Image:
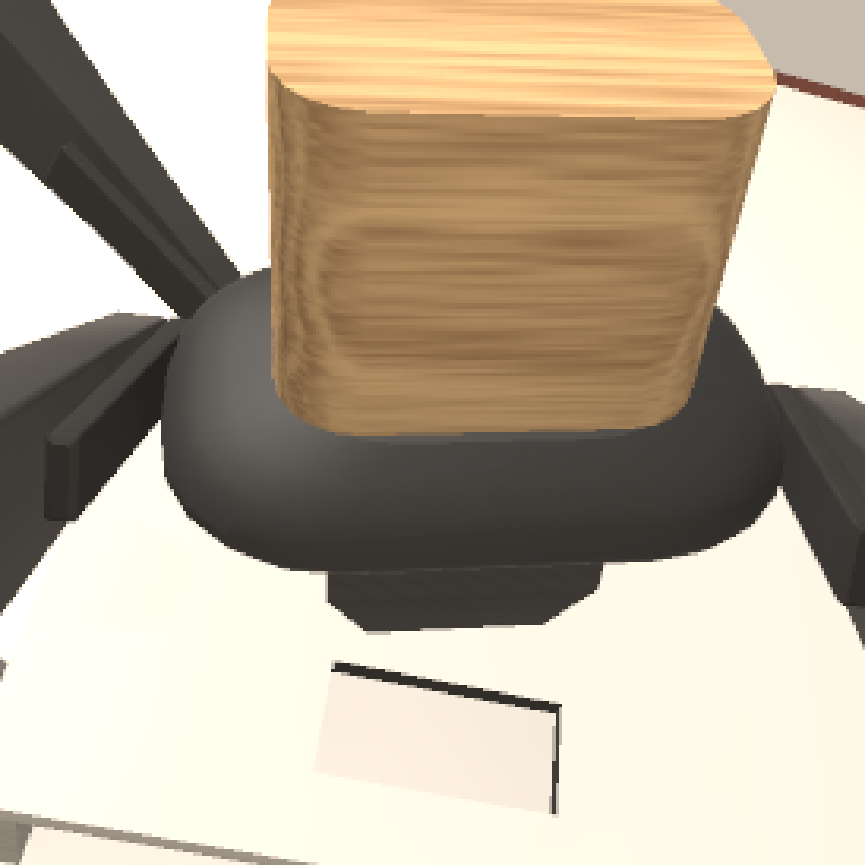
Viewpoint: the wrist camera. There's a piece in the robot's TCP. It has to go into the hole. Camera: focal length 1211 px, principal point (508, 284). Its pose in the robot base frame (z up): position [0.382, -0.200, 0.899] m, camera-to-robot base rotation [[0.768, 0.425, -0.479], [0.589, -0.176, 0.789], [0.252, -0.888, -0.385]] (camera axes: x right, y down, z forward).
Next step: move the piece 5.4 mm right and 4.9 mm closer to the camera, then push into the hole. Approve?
No. Tilt the piece's back end 9° right, pivoting on its leading end. Roll it 11° clockwise, as seen from its back end. Then make that move, and push it straight in.
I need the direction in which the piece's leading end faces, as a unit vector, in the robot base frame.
[-0.05, 0.30, -0.95]
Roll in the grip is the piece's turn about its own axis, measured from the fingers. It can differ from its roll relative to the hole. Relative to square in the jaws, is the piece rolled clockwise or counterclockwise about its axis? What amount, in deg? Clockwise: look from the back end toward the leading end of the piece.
Counterclockwise, 11°
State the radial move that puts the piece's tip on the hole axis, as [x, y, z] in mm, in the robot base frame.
[6.6, -2.1, -2.1]
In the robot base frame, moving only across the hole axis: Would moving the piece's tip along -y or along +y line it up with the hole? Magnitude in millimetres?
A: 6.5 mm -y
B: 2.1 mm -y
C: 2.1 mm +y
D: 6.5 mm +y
B
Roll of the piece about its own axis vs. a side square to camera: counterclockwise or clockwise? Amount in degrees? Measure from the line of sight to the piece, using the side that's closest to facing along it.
Counterclockwise, 11°
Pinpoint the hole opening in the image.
(442, 736)
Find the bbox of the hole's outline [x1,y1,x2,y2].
[312, 660, 561, 815]
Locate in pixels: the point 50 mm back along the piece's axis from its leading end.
(497, 236)
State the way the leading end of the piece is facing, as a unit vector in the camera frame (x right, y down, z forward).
[-0.11, 0.77, 0.63]
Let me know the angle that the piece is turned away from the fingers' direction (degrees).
65°
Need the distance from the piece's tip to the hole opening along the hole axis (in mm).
20.7 mm
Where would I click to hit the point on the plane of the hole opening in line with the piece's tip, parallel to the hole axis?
(417, 682)
